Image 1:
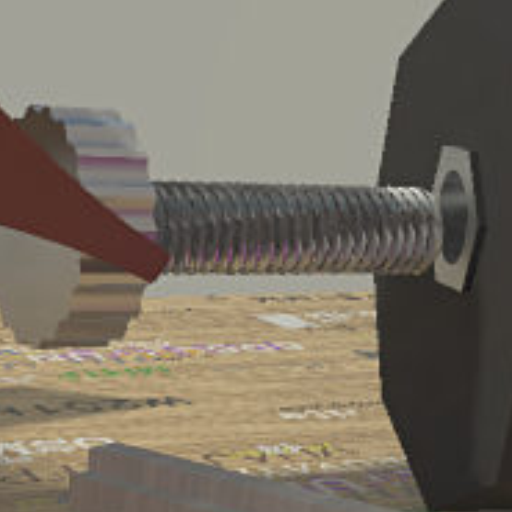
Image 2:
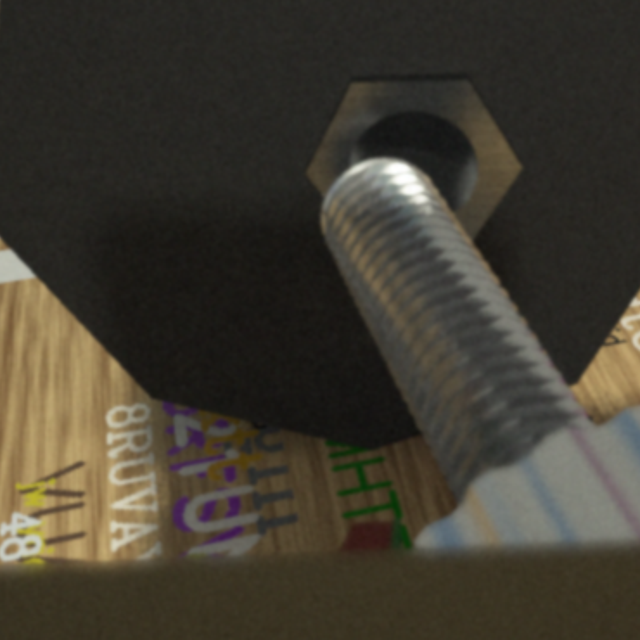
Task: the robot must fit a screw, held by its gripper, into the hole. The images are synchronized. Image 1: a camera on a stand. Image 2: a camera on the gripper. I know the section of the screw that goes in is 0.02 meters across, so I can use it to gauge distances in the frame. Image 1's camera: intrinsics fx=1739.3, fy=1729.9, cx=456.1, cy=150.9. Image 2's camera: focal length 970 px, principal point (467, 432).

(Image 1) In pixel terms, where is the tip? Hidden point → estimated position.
(419, 230)
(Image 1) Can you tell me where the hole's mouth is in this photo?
(451, 217)
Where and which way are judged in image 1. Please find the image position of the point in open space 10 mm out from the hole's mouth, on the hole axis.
(409, 216)
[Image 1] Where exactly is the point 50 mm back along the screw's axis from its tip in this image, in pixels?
(226, 228)
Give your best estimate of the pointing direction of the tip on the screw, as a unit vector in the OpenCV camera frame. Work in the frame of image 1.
[0.80, 0.04, 0.60]
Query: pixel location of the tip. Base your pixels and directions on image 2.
(376, 209)
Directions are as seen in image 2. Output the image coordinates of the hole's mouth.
(414, 170)
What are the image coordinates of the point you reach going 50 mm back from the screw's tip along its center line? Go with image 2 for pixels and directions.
(490, 404)
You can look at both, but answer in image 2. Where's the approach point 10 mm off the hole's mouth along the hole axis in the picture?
(414, 204)
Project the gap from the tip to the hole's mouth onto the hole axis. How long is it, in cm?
0.54 cm
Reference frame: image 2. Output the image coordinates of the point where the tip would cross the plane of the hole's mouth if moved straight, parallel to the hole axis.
(377, 191)
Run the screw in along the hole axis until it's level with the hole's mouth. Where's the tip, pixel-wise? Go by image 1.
(442, 231)
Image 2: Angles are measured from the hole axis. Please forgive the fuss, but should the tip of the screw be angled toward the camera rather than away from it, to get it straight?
Yes
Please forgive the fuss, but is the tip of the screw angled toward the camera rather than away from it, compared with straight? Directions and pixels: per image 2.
No
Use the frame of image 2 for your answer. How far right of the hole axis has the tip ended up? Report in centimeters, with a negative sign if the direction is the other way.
-0.62
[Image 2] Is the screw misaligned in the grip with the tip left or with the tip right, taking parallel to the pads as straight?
Left
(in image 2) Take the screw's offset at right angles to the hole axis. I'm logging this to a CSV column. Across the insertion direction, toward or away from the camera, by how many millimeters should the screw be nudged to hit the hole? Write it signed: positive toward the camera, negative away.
4.2
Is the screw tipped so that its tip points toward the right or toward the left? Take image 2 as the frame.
Its tip points toward the left.
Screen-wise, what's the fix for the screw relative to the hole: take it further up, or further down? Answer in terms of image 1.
Take it further up on the screen.
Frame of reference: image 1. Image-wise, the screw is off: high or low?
Low
